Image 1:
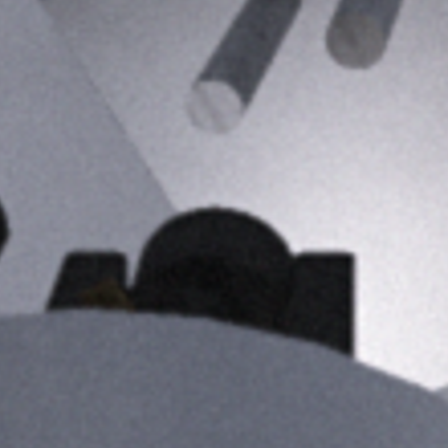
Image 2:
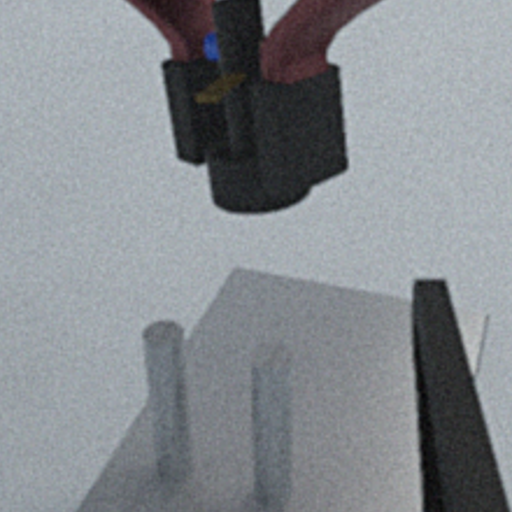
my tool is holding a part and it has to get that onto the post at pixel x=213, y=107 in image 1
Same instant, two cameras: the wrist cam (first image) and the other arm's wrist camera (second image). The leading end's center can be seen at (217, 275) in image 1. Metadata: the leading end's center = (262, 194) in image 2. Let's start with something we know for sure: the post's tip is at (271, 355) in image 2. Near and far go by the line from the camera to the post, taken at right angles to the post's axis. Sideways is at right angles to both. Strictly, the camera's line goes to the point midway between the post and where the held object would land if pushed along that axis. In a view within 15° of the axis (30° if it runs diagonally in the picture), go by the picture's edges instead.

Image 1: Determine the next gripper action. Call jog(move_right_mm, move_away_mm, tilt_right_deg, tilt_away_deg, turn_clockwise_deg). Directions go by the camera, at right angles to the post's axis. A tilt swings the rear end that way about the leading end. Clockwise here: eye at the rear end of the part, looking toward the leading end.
jog(-8.2, -1.0, -8, 4, 0)
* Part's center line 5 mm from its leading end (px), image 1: (212, 307)
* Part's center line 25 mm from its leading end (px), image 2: (240, 30)
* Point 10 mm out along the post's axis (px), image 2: (271, 304)
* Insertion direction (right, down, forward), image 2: [-0.03, 0.86, 0.51]
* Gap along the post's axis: 24.4 mm
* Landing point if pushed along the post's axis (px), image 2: (264, 322)
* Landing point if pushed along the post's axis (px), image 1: (276, 148)
